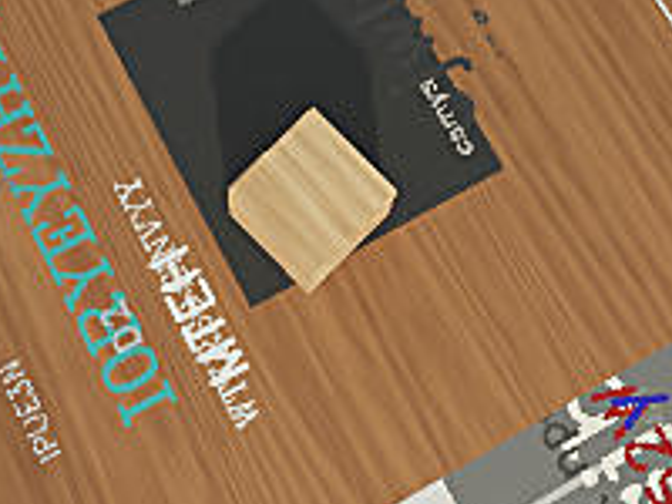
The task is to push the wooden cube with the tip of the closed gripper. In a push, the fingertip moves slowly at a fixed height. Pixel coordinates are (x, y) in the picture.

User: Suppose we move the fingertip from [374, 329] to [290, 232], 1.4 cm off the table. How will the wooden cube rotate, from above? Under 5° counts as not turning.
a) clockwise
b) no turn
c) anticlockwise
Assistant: a
